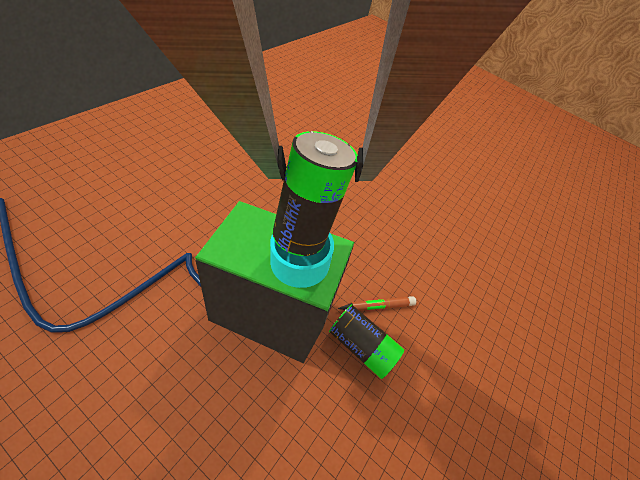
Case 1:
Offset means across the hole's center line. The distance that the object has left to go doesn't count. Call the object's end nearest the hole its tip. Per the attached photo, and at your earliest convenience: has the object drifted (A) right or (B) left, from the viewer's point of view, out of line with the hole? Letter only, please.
B
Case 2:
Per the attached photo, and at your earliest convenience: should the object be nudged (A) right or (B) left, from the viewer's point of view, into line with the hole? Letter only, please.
A
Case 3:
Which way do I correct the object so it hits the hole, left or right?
right
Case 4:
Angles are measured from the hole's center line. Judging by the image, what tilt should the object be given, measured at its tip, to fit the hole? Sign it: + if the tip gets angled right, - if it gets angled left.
8°
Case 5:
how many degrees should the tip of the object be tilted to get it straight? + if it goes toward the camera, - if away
-7°
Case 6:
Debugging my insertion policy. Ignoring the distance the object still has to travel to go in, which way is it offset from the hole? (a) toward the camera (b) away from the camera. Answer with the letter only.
b
